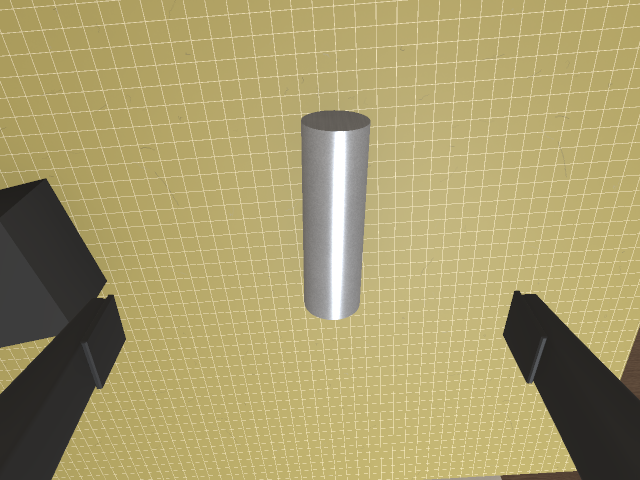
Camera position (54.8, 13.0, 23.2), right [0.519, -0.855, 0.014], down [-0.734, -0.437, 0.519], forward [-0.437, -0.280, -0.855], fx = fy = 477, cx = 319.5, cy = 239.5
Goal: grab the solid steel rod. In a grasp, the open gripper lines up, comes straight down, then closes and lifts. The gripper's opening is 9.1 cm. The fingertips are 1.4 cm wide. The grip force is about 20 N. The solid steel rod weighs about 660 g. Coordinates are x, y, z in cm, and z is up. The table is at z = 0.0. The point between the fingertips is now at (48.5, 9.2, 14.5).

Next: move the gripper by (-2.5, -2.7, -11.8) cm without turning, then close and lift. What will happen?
It slips out of the fingers as they lift.

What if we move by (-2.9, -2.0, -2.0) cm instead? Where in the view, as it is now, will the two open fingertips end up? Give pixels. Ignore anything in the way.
(175, 361) and (469, 358)

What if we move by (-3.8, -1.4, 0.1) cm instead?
(124, 431) and (454, 427)
